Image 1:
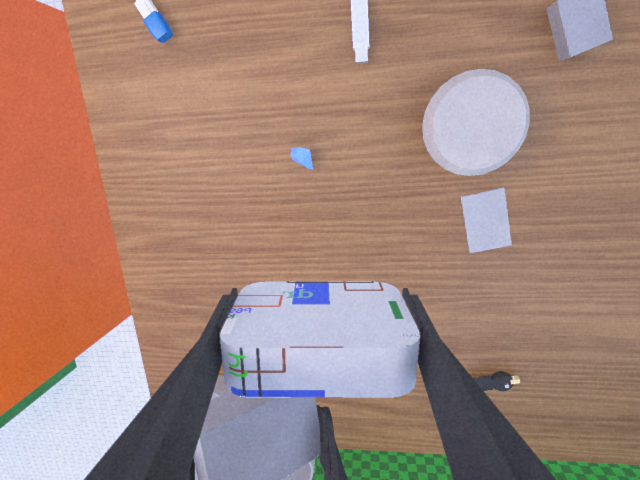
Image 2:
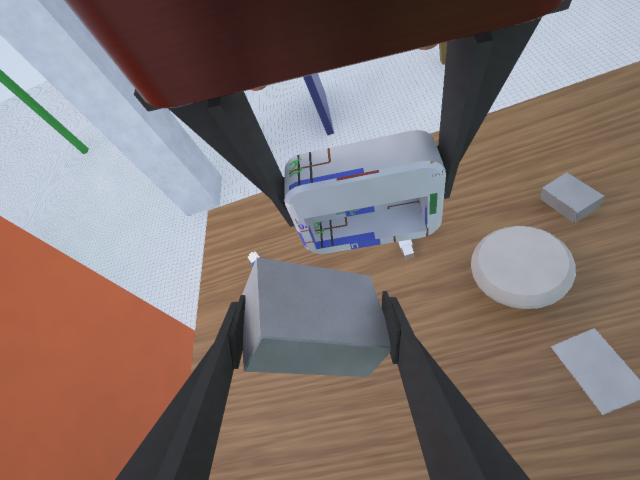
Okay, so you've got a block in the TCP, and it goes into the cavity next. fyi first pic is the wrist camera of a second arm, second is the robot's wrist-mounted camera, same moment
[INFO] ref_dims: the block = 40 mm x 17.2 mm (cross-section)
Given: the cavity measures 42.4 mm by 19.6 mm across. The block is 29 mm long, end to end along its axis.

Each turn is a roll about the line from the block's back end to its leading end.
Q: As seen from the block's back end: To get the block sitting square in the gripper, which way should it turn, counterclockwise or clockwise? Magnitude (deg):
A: Counterclockwise, 22°
